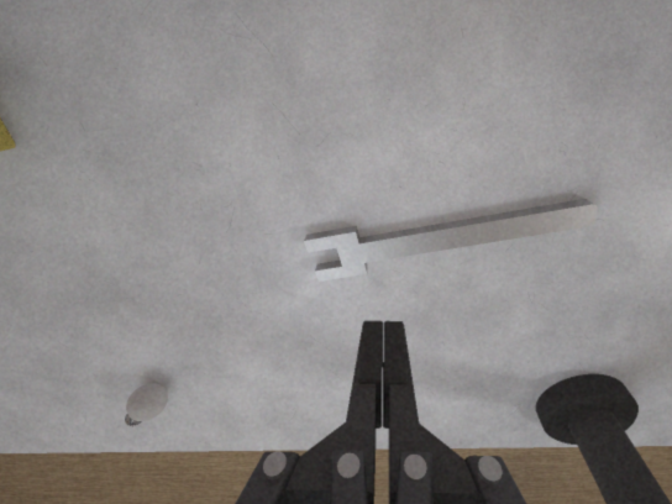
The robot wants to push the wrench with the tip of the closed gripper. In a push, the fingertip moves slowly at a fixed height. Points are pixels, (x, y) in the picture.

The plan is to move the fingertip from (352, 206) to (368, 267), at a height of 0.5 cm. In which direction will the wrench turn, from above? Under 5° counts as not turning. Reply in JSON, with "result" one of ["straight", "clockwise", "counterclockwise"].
{"result": "counterclockwise"}

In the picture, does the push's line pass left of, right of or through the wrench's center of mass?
Left of it

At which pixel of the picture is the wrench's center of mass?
(432, 238)

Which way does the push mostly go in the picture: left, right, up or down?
down
